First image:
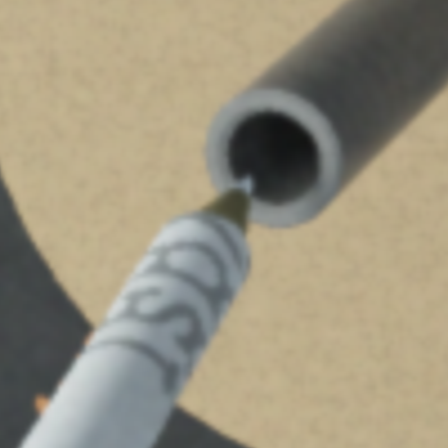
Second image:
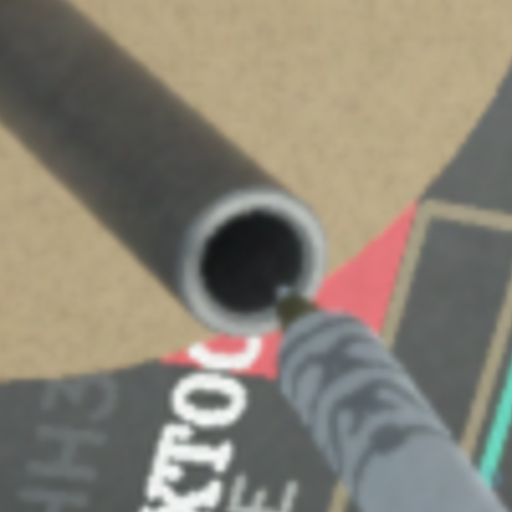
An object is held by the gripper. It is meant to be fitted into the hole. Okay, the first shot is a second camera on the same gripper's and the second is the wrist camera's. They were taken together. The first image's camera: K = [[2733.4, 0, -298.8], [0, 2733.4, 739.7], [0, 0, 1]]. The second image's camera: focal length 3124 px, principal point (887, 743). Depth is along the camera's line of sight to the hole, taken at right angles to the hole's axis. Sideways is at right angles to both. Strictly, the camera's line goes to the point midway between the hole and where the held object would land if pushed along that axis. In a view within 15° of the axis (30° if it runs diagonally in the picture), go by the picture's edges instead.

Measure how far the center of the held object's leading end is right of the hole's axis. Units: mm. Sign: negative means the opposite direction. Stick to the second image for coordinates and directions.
0.0

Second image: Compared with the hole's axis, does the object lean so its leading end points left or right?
right

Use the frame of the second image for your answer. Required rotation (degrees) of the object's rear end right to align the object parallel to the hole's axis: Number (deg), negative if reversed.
8

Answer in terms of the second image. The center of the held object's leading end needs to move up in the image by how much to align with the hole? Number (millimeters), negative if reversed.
0.1

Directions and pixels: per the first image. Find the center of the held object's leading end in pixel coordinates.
(247, 182)

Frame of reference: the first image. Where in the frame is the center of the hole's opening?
(270, 161)

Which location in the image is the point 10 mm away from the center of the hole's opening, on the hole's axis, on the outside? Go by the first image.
(221, 207)

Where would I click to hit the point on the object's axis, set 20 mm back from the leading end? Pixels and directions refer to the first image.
(179, 296)

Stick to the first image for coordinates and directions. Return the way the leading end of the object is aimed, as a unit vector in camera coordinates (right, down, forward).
[0.40, -0.57, 0.72]

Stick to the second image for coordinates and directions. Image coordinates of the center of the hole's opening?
(255, 265)

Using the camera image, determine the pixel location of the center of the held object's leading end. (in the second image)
(280, 291)

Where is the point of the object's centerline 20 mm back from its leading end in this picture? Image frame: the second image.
(353, 396)

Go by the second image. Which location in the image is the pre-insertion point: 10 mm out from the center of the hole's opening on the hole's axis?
(309, 315)

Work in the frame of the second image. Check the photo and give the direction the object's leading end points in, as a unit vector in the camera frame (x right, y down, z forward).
[-0.40, -0.47, 0.79]

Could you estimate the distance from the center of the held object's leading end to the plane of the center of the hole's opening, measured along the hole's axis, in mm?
4.9

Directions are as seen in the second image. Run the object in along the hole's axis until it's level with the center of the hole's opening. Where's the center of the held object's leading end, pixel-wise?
(255, 267)

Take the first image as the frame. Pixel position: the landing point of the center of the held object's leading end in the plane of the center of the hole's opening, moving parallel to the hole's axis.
(271, 160)
